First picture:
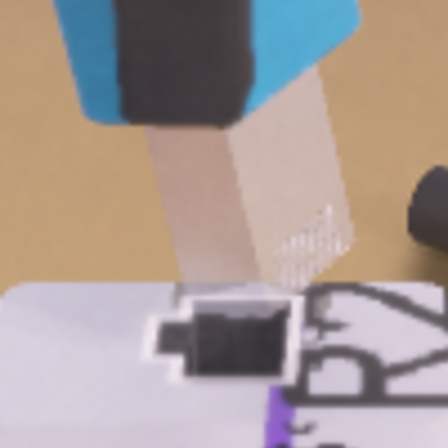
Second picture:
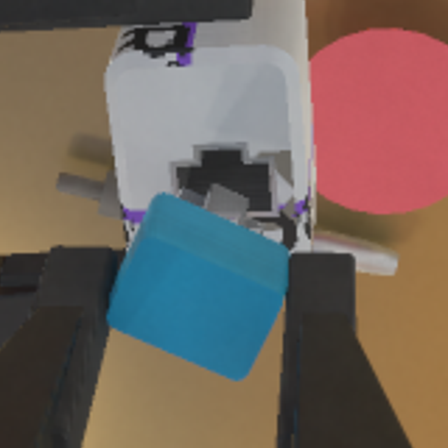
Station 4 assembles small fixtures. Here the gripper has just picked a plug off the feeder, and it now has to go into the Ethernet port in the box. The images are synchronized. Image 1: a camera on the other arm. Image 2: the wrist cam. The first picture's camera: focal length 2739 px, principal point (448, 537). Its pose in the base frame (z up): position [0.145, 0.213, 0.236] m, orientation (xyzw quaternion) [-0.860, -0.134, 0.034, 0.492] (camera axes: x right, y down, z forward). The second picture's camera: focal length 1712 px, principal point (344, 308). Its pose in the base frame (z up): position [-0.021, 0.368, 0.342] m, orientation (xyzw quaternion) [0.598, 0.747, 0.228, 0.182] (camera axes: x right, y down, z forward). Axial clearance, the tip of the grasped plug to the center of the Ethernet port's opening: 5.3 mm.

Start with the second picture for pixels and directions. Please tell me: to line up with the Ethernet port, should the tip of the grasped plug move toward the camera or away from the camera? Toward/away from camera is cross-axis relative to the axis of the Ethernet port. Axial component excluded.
Toward
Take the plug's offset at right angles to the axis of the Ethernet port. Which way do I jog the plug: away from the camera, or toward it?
toward
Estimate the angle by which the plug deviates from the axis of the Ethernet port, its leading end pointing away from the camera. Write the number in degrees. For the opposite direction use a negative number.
11
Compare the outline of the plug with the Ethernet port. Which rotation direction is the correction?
Counterclockwise
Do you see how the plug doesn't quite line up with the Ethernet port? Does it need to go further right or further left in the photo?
It needs to go further right.
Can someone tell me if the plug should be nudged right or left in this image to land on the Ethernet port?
It should be nudged right.
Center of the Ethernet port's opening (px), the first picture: (237, 338)
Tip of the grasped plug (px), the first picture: (274, 278)
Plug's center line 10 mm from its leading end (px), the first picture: (243, 144)
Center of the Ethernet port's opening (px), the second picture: (224, 188)
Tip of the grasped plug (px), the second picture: (213, 226)
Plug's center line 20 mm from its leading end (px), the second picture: (202, 274)
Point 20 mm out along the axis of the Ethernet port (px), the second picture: (213, 261)
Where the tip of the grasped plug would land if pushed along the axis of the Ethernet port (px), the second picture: (216, 208)
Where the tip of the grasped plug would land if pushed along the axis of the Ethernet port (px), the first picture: (276, 347)
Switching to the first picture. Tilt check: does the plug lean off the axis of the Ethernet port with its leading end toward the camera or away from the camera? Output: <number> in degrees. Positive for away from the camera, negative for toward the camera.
-2
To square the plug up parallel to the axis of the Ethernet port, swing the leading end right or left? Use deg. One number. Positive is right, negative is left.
-11
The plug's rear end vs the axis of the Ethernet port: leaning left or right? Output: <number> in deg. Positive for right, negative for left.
-11
